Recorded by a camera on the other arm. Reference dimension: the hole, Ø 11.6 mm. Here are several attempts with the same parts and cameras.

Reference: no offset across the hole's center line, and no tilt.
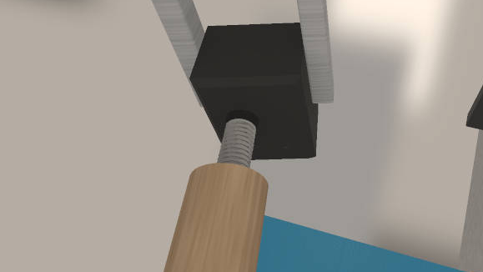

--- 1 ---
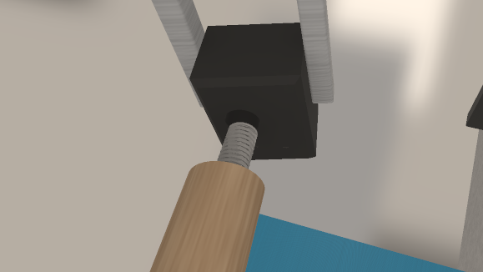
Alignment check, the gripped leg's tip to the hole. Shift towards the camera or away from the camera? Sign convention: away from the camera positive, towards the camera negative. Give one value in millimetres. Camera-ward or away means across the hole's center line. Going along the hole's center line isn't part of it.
-2.7
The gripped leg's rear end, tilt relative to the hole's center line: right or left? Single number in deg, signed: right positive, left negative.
-5
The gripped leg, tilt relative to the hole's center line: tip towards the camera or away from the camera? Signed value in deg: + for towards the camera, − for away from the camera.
-3
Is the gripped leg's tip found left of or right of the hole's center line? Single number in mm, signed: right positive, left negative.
0.9
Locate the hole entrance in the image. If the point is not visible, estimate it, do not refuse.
(242, 121)
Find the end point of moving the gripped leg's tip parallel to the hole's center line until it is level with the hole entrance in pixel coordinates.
(244, 126)
